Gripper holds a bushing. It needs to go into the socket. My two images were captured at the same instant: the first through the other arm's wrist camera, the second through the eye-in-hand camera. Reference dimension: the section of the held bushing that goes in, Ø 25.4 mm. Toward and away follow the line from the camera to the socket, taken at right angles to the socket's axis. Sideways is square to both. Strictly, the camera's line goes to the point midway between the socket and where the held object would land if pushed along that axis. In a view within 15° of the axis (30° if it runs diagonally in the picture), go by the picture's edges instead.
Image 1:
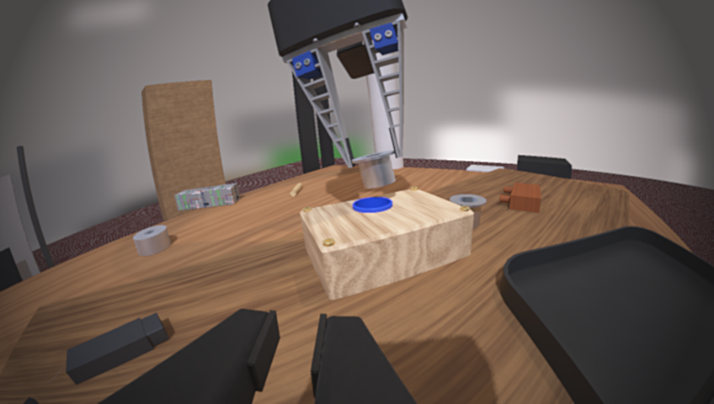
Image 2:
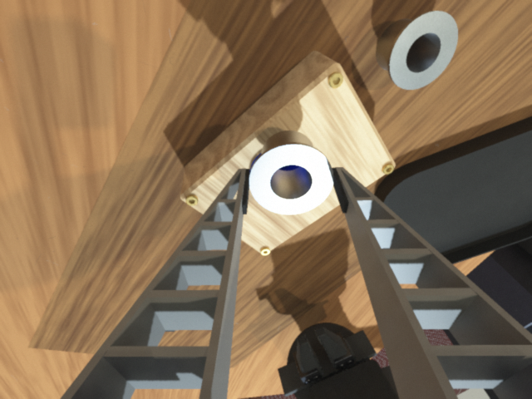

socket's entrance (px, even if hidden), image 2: (277, 174)
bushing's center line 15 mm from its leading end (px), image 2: (289, 172)
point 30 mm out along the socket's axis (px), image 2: (290, 209)

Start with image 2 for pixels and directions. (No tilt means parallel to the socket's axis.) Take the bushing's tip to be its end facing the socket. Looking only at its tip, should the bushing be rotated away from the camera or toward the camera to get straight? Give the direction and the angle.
Toward the camera, 4°

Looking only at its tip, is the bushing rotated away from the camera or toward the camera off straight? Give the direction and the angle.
Away from the camera, 4°
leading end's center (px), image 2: (287, 155)
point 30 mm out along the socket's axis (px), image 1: (369, 162)
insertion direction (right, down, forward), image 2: [-0.16, -0.61, 0.77]
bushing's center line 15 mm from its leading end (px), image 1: (375, 165)

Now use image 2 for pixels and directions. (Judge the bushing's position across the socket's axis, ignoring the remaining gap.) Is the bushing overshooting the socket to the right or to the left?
right

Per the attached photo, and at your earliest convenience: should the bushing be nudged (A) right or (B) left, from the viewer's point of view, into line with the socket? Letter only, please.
B
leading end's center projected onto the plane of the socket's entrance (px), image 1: (380, 196)
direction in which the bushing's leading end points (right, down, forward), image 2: [0.01, -0.62, 0.78]
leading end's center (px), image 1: (379, 183)

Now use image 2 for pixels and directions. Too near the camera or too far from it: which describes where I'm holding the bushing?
Too near the camera.

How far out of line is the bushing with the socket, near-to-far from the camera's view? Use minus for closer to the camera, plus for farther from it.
-15.0 mm
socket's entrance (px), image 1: (372, 202)

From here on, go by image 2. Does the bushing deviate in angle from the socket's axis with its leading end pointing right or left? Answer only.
right
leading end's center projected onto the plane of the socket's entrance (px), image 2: (283, 145)
